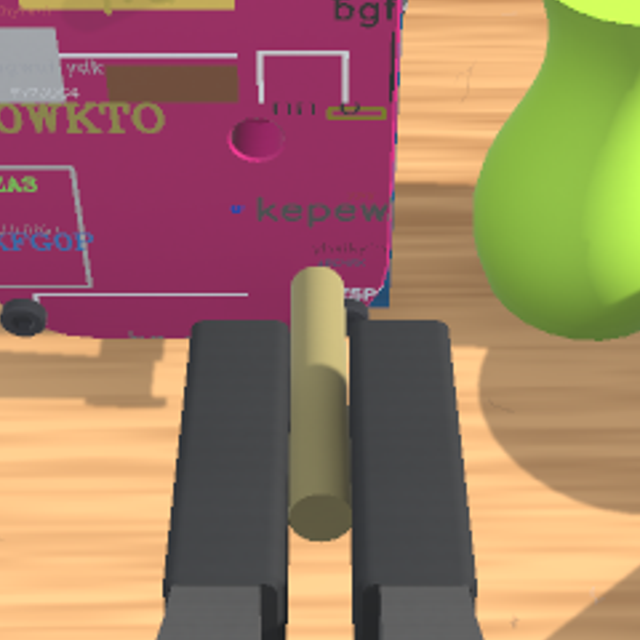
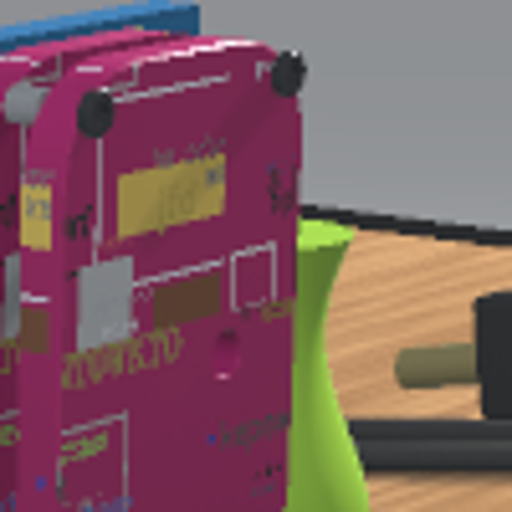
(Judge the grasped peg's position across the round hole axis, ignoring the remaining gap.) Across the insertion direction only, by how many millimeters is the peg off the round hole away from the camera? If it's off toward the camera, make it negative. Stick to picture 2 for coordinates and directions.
+7.0 mm

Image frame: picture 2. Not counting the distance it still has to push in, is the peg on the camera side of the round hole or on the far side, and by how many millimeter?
On the far side, 7.0 mm.

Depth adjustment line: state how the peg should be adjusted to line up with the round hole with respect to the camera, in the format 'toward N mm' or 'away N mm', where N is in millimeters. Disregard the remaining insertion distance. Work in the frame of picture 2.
toward 7.0 mm

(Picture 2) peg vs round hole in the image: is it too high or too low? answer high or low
high

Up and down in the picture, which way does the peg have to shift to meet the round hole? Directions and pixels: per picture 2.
Down

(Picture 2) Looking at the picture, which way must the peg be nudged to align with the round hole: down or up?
Down

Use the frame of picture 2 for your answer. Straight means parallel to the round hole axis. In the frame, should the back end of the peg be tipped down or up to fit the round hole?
down
